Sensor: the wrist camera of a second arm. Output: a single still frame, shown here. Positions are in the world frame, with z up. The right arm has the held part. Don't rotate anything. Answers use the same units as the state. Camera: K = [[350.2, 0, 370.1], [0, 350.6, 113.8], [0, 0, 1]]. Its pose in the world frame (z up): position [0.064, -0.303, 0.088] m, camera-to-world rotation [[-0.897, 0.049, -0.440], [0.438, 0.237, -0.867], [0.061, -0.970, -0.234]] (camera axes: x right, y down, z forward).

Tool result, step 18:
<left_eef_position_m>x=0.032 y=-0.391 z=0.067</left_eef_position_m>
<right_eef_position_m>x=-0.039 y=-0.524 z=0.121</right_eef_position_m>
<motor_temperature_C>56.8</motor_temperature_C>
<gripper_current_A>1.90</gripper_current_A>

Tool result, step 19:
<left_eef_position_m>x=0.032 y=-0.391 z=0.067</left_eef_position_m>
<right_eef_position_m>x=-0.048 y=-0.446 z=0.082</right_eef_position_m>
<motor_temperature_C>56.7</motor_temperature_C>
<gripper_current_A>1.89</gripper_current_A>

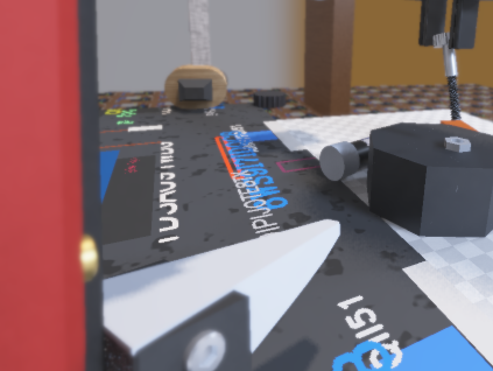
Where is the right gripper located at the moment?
x=-0.048 y=-0.446 z=0.082
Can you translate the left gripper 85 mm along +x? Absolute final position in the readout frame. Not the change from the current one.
x=0.117 y=-0.391 z=0.067
